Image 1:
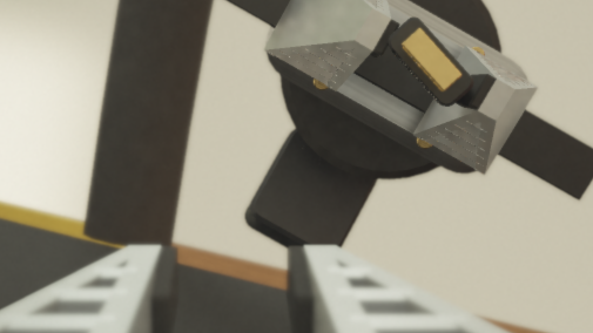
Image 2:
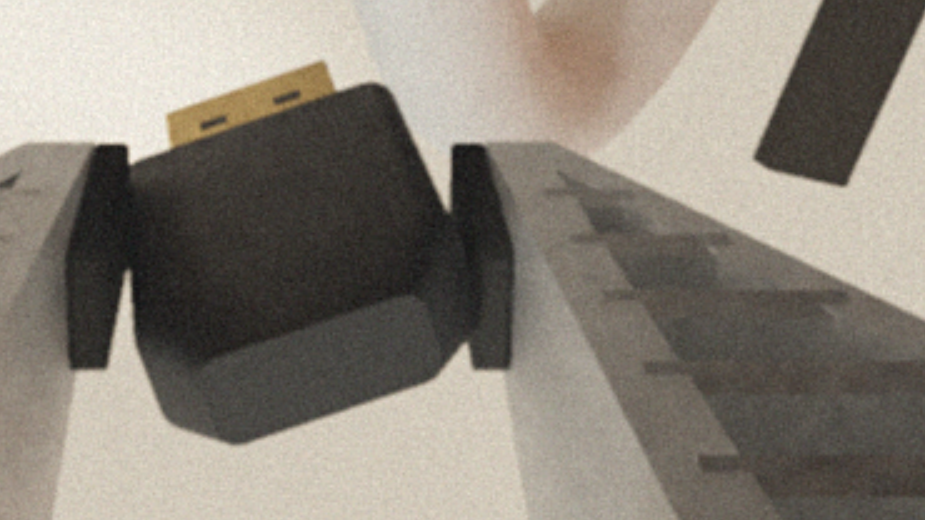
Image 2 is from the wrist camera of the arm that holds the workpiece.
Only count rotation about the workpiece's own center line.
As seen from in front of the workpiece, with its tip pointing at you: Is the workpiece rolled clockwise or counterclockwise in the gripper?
clockwise
